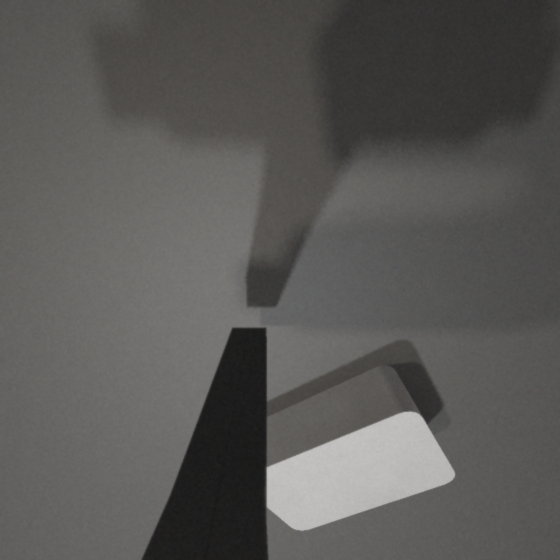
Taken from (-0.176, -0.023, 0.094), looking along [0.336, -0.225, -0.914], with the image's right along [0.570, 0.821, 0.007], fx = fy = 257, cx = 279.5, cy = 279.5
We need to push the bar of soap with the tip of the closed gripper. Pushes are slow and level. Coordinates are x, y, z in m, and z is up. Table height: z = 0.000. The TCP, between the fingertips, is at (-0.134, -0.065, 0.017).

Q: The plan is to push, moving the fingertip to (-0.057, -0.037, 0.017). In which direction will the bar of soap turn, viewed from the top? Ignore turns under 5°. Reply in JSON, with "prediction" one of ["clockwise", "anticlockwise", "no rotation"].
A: {"prediction": "clockwise"}

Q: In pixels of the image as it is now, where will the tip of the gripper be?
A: (405, 426)

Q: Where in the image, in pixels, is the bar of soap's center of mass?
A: (341, 451)

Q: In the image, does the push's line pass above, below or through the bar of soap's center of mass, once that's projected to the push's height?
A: Above it
